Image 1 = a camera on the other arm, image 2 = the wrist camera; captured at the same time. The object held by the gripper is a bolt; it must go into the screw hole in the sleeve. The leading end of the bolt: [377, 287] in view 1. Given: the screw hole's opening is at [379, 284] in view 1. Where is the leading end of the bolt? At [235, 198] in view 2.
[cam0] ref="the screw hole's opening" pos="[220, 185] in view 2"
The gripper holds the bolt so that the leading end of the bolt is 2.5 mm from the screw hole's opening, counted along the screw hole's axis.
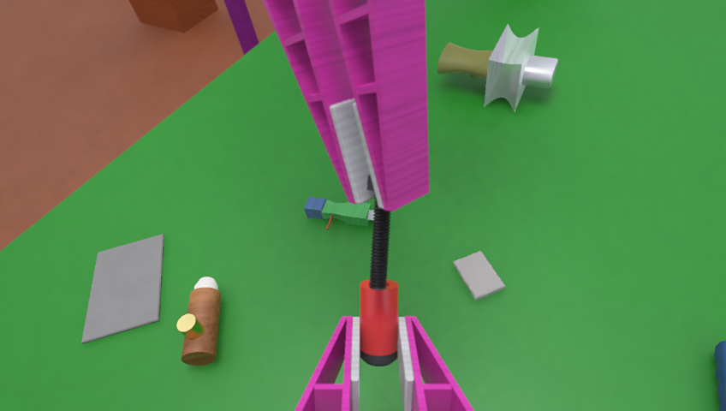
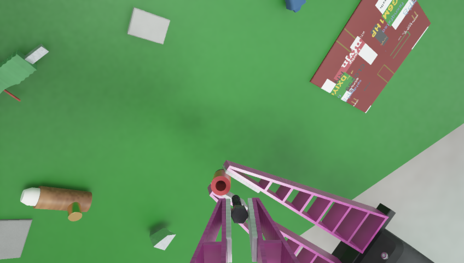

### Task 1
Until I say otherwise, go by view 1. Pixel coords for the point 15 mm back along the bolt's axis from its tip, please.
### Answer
[380, 234]

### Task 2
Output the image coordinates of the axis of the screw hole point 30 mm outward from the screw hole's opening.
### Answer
[379, 185]

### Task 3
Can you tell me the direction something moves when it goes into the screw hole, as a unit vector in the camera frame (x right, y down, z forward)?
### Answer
[0.00, 0.99, 0.12]

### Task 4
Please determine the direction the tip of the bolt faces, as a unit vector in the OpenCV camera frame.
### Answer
[-0.06, 0.99, 0.14]

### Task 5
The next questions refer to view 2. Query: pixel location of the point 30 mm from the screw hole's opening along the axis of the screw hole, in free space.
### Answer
[218, 200]

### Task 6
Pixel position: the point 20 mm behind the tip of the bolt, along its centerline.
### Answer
[238, 208]

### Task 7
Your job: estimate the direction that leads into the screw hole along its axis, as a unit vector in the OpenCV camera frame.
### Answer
[0.00, -0.05, 1.00]

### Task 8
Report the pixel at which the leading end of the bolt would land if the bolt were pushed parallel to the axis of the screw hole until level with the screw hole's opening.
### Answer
[235, 197]

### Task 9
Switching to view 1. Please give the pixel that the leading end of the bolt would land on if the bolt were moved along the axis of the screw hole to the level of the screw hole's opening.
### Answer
[377, 296]

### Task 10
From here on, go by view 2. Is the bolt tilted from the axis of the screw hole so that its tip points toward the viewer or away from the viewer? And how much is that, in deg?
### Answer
2° away

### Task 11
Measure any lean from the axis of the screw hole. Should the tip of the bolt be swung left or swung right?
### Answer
It should be swung right.

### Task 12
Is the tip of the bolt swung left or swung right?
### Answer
It's swung left.

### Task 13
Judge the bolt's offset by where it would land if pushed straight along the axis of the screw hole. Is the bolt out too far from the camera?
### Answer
Yes

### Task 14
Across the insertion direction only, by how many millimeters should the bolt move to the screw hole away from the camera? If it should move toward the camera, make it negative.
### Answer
-6.5 mm
